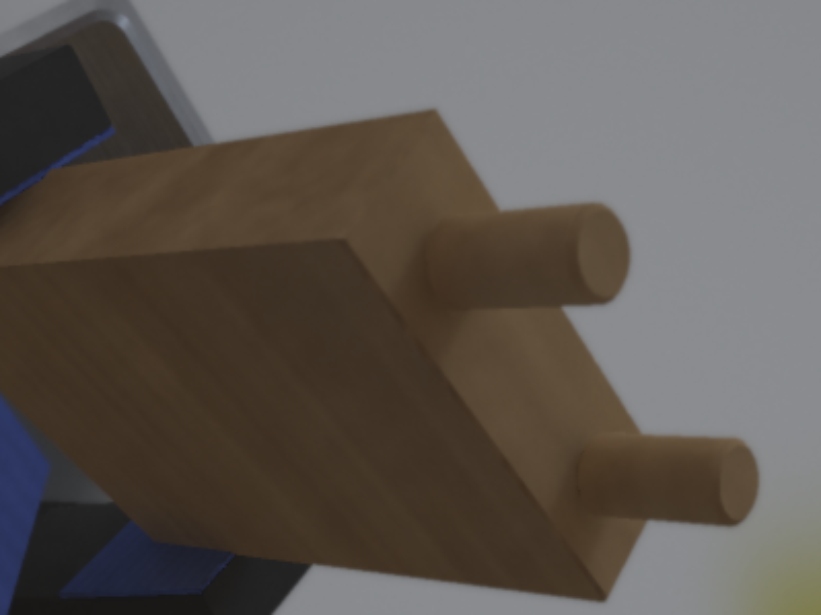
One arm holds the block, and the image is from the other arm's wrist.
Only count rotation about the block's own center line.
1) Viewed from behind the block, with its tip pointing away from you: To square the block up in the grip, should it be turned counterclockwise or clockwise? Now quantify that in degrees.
counterclockwise, 14°
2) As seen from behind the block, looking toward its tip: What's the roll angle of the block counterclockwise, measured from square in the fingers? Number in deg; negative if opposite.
-14
